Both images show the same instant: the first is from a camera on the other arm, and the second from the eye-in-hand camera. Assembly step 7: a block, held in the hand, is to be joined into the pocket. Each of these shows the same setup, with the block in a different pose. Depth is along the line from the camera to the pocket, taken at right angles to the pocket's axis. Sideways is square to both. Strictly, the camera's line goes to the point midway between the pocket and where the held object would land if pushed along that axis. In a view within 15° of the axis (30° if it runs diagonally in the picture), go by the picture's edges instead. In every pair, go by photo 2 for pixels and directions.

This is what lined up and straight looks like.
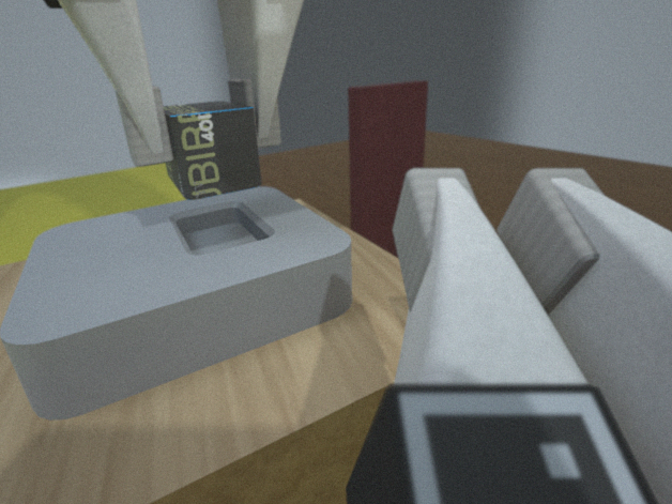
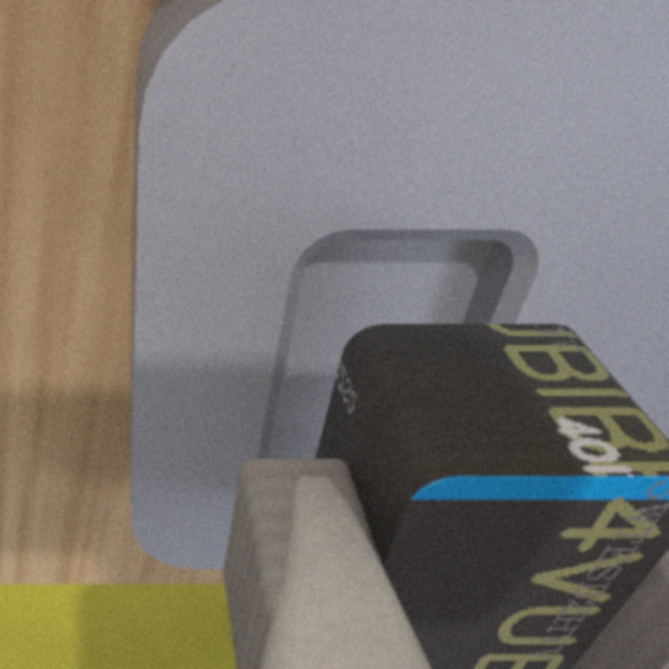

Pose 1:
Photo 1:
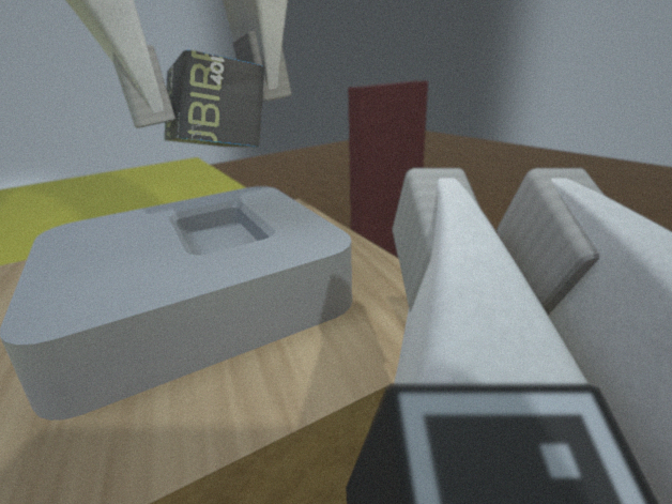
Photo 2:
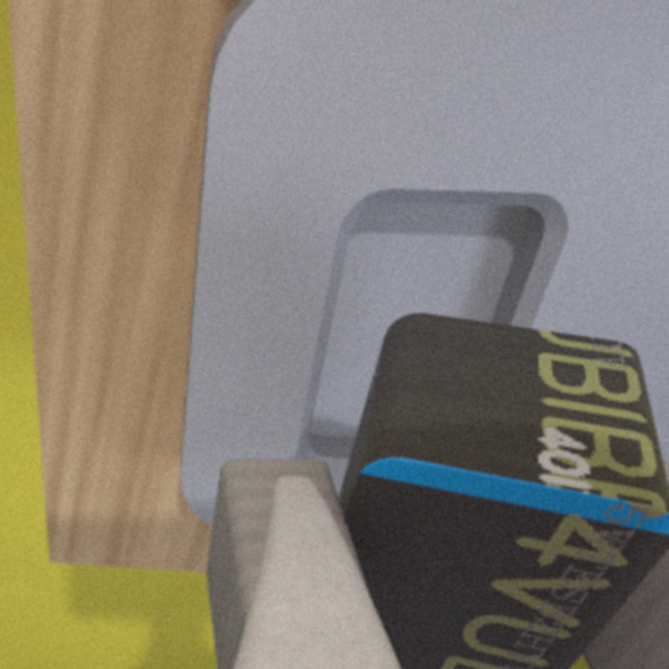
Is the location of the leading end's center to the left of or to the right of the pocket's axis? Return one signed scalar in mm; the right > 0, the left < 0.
-2.4
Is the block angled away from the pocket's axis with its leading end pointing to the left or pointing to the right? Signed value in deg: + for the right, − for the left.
+17
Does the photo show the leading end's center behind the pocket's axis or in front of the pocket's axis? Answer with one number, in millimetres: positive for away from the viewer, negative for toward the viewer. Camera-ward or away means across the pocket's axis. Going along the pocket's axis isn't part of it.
+1.1
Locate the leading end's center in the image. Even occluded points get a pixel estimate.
[454, 471]
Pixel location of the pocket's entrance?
[416, 353]
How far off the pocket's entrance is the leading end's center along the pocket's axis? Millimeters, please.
27.8 mm

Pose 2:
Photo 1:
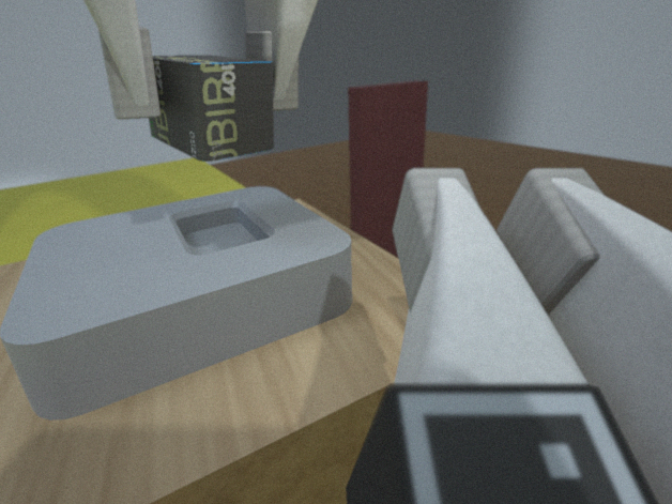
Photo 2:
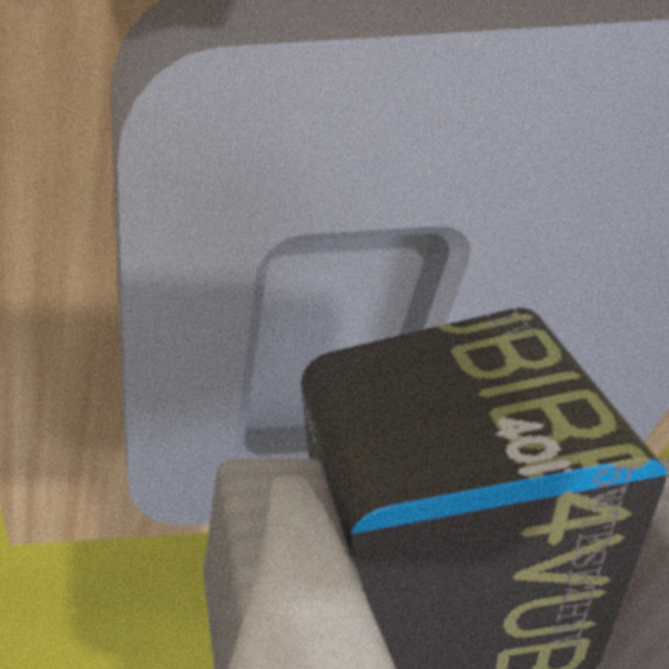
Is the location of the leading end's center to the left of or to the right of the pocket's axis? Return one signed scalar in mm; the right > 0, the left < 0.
+3.9
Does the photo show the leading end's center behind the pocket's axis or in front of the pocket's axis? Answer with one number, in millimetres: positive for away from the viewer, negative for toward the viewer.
-6.6
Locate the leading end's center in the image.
[414, 471]
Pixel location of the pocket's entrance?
[337, 367]
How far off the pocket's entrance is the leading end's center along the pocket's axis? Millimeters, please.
30.1 mm
